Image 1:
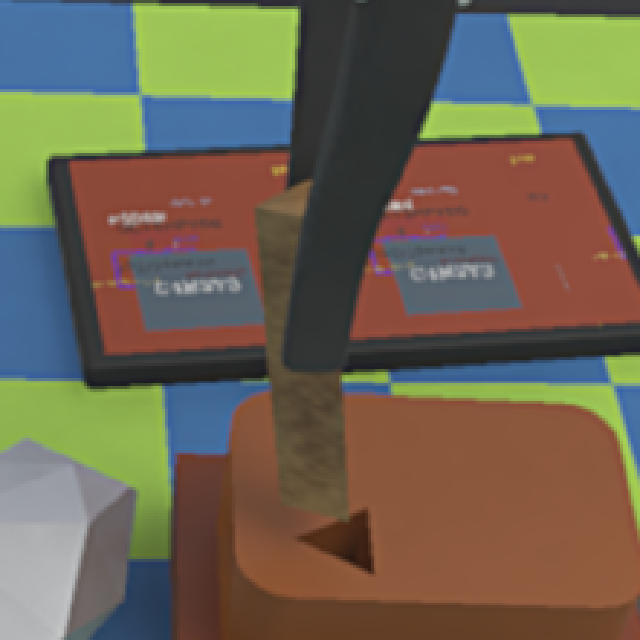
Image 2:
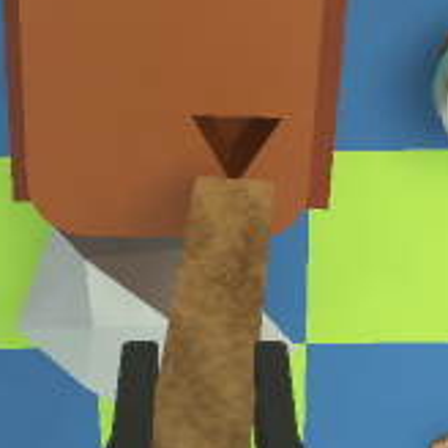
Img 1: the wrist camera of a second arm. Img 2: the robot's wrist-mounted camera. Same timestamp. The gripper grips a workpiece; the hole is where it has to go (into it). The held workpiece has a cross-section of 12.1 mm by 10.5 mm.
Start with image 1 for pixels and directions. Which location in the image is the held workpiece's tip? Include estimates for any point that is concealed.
(324, 502)
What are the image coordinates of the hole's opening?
(345, 540)
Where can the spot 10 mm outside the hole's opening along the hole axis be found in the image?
(354, 500)
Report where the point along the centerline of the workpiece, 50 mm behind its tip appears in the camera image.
(307, 241)
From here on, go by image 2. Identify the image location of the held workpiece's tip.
(235, 193)
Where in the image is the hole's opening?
(235, 140)
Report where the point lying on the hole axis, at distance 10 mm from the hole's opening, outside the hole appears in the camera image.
(237, 168)
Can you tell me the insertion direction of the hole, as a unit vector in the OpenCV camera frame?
[0.00, -0.40, 0.92]
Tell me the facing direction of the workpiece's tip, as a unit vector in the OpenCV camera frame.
[0.11, -0.55, 0.83]
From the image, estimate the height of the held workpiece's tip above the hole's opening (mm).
9.1 mm
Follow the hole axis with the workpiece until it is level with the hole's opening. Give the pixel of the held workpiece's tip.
(234, 167)
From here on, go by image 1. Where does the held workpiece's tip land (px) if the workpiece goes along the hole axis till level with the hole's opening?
(316, 538)
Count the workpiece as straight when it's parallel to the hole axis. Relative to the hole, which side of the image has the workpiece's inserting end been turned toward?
Right
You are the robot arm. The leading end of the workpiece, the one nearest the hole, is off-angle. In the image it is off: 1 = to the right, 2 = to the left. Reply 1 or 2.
1
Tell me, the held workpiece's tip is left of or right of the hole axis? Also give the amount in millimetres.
left, 4.8 mm
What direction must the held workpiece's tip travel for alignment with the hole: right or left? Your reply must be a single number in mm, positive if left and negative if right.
-4.8
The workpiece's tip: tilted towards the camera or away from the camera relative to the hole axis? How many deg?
towards, 4°
